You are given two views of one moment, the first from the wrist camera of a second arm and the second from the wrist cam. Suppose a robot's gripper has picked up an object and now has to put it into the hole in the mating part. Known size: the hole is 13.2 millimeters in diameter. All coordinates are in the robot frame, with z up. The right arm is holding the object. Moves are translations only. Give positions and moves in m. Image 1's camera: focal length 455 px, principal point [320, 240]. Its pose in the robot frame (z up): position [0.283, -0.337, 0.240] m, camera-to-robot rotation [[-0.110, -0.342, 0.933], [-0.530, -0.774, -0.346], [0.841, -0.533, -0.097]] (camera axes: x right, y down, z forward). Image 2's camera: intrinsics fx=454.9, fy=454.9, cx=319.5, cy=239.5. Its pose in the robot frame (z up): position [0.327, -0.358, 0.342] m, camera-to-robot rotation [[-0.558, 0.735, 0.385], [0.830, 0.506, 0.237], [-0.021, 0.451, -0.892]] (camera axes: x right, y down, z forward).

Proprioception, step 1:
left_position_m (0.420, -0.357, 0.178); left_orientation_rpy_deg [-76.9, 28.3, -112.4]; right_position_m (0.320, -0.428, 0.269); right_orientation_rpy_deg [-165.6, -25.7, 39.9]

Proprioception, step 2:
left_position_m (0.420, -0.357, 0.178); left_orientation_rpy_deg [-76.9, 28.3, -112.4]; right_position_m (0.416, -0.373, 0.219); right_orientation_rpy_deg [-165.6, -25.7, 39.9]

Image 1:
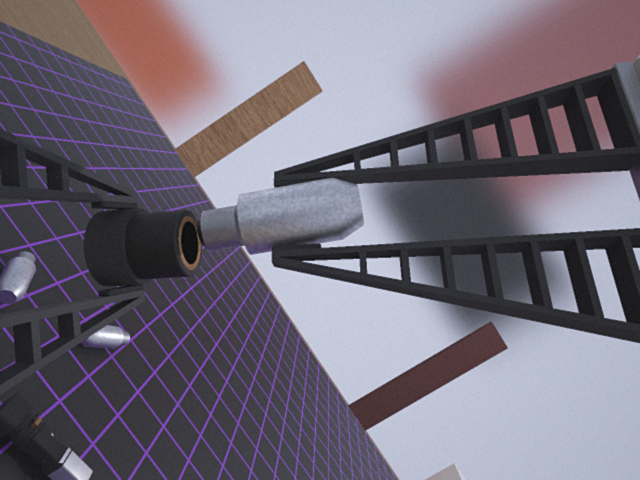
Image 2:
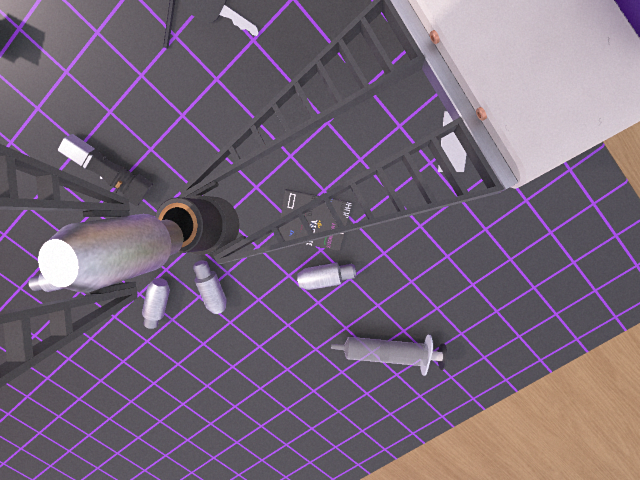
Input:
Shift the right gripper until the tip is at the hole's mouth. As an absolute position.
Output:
(0.413, -0.373, 0.215)
